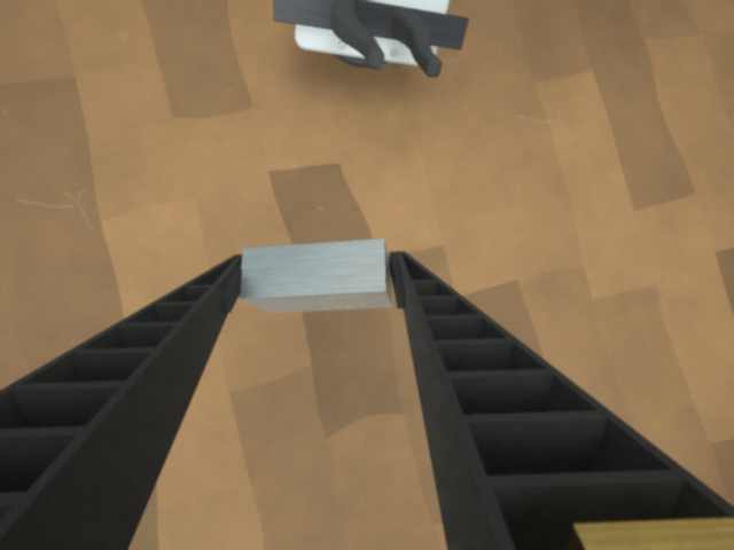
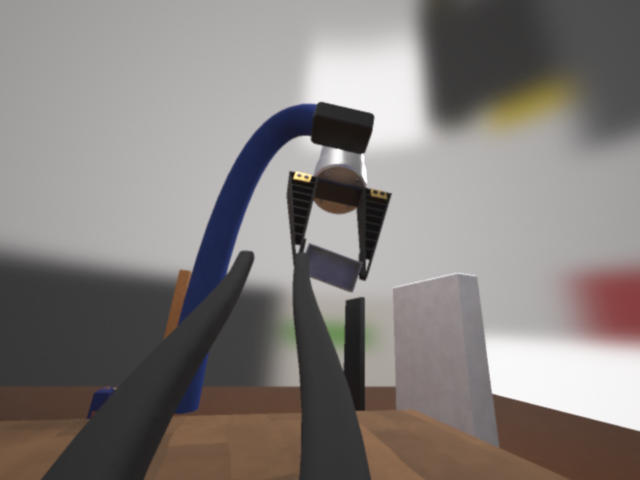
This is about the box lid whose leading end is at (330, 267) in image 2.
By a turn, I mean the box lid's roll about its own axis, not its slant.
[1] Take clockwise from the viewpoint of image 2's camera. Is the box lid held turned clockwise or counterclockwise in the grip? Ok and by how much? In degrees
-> clockwise, 8.8°
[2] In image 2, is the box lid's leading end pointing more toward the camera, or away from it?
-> toward
